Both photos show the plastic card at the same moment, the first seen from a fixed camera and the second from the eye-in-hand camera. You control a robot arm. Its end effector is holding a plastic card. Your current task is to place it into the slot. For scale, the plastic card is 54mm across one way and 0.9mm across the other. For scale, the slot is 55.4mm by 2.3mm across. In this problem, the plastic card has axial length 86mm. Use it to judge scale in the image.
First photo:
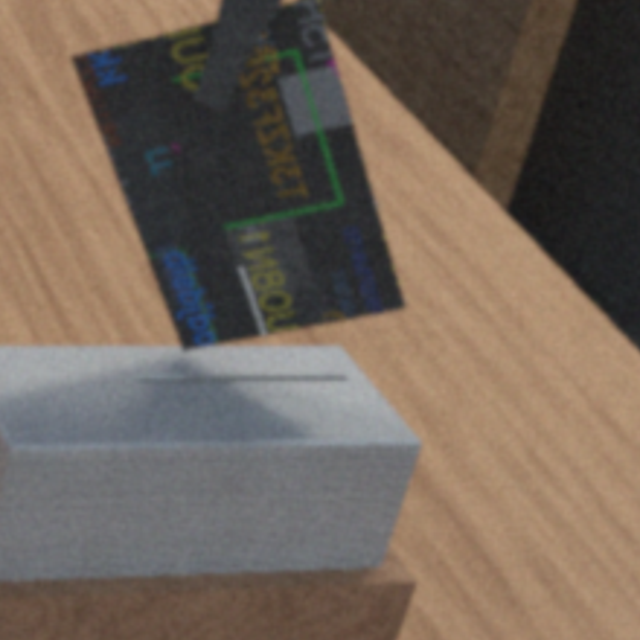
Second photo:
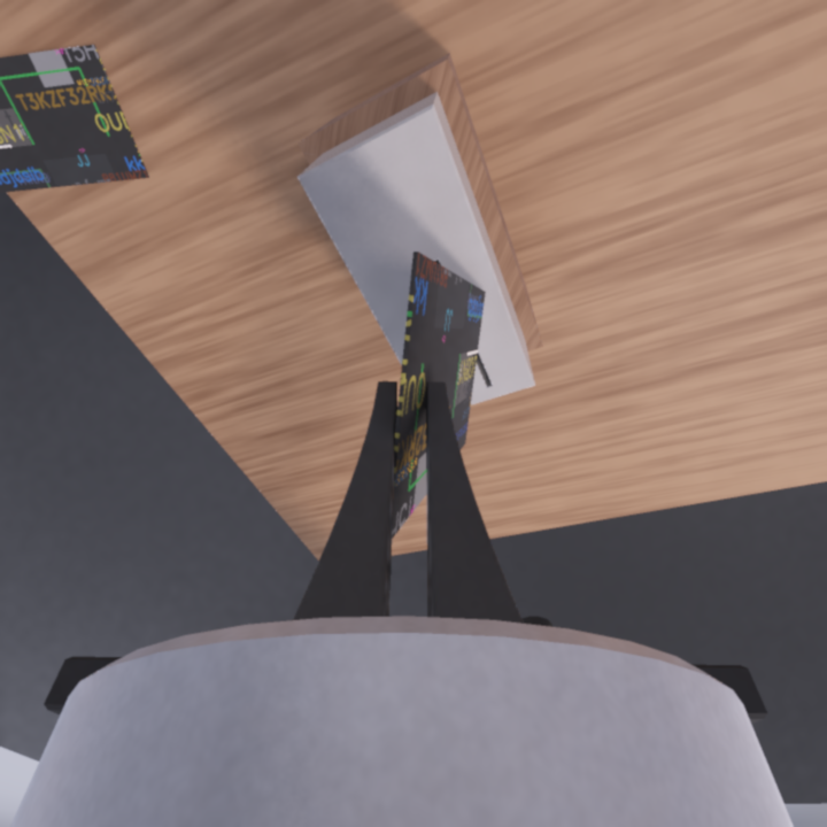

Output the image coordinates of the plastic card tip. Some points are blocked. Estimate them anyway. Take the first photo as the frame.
(292, 330)
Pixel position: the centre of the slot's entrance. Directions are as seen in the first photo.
(243, 378)
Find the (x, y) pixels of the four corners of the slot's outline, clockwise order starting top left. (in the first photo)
(135, 376), (344, 375), (347, 380), (139, 381)
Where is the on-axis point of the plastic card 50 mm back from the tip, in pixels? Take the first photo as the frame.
(236, 162)
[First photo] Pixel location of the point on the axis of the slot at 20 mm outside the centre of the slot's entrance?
(263, 305)
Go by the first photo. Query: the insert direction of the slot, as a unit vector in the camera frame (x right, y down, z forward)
[-0.15, 0.83, 0.54]
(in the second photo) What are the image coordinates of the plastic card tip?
(474, 370)
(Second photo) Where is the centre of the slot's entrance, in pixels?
(464, 329)
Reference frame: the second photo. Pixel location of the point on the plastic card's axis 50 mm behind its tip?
(443, 385)
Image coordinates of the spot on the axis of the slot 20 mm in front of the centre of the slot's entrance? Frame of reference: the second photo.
(465, 358)
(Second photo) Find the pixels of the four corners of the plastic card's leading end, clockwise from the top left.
(482, 295), (485, 296), (466, 439), (463, 439)
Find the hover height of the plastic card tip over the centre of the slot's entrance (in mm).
14 mm
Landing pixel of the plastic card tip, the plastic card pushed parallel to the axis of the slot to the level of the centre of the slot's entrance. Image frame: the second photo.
(473, 350)
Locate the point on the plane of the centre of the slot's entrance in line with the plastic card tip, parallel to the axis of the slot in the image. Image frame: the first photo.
(278, 379)
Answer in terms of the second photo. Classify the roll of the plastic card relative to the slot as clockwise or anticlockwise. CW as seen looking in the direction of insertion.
Clockwise
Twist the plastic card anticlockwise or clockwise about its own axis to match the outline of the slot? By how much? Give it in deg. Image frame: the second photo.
Anticlockwise, 26°
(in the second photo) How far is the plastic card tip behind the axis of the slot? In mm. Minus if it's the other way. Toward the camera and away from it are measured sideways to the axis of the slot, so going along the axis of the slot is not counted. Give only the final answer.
9
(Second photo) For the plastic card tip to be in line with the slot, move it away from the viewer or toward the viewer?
Toward
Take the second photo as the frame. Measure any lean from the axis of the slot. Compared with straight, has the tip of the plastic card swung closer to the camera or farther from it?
farther
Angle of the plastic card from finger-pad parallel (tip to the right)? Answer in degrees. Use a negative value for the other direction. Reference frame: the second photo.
16
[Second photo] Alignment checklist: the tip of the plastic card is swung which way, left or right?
right
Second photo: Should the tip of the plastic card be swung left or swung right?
It should be swung left.
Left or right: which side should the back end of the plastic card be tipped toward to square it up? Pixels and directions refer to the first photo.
Right
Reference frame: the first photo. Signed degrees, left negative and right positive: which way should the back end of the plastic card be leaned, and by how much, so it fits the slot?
+26°
